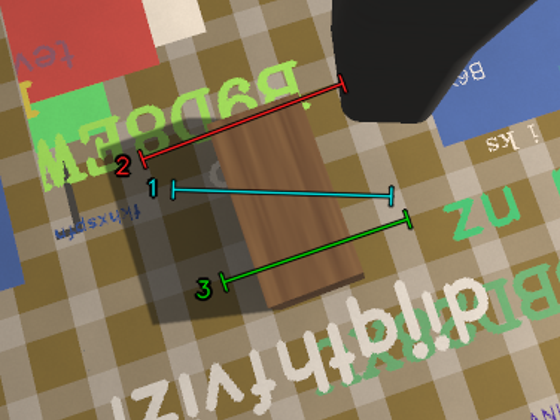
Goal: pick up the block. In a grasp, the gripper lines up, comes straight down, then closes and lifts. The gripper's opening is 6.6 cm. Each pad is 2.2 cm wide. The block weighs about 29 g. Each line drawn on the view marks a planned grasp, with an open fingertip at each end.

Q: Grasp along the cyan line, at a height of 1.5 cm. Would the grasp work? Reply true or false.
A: true
